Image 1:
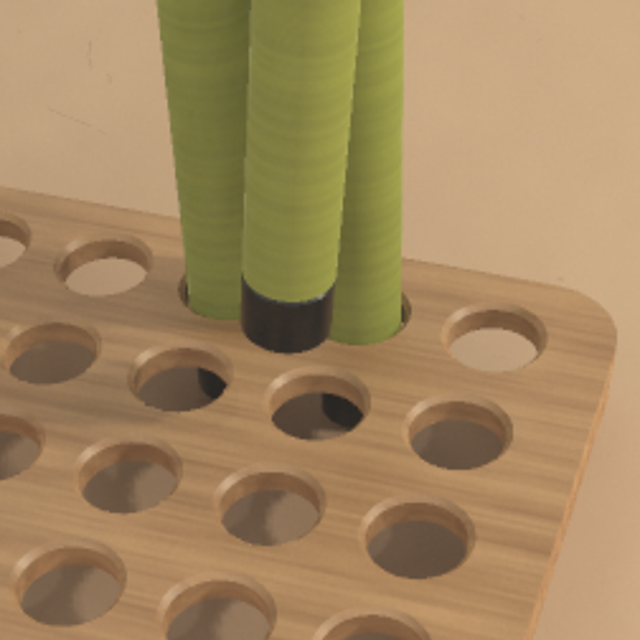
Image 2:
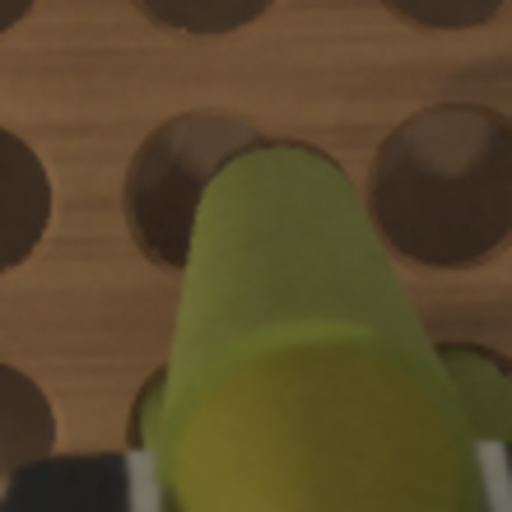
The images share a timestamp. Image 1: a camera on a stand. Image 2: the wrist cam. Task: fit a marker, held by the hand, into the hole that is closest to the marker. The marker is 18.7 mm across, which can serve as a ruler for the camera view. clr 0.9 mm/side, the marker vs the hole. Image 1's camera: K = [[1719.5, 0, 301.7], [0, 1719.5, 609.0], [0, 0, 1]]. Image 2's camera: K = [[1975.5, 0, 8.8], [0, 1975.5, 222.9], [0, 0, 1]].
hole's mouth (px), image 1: (316, 402)
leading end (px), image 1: (285, 325)
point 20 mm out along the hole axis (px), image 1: (313, 329)
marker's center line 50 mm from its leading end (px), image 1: (298, 118)
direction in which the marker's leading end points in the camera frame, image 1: [-0.05, 0.62, 0.78]
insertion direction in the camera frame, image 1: [0.04, 0.64, 0.76]
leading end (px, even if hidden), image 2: (277, 214)
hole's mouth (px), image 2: (213, 197)
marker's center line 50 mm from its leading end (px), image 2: (287, 282)
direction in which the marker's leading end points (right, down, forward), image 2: [0.12, -0.13, 0.98]
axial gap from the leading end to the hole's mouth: 19.8 mm
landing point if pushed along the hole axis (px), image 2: (259, 195)
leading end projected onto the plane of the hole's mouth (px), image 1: (289, 397)
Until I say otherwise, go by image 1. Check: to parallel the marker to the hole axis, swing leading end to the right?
yes
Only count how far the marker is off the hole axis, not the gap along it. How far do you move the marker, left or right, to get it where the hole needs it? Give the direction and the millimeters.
5.6 mm right
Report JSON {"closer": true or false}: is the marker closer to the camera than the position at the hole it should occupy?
{"closer": false}
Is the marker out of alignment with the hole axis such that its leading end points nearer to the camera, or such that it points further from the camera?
further
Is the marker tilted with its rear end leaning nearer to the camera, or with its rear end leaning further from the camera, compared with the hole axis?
nearer
